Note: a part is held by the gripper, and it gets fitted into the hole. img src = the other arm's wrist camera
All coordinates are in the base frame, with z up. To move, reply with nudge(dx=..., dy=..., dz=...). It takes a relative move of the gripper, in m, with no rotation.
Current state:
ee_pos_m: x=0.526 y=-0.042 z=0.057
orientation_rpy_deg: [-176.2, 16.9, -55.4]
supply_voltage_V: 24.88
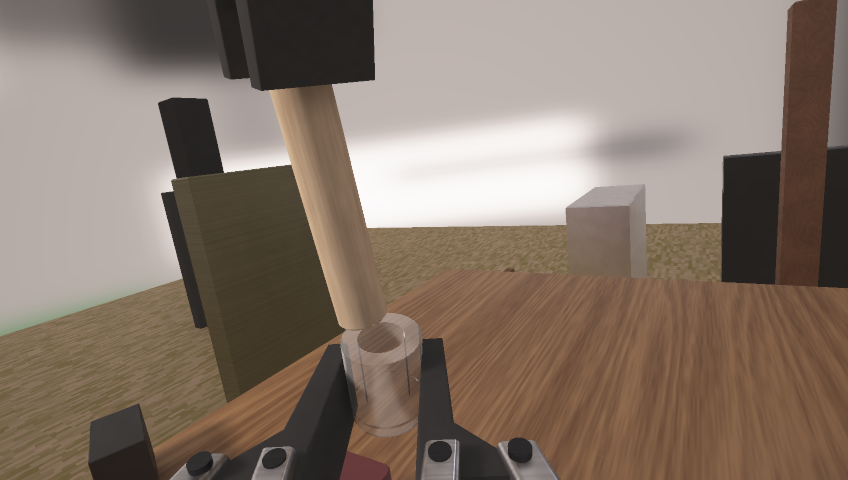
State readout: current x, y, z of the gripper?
x=0.526 y=-0.042 z=0.057
